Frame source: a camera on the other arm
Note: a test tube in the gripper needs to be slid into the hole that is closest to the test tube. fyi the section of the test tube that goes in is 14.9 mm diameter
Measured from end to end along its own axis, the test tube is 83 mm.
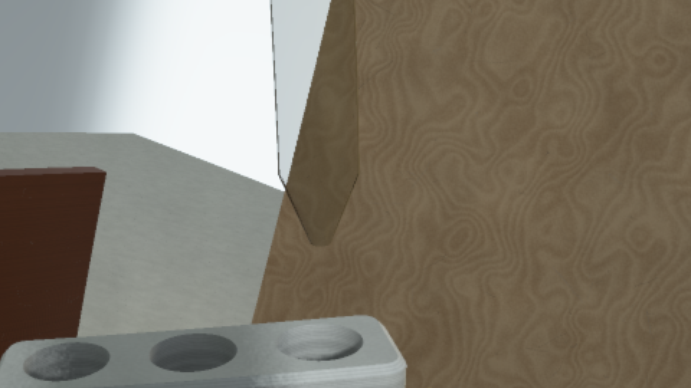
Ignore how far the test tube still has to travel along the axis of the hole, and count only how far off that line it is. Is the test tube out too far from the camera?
No

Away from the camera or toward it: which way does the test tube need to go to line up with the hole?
away
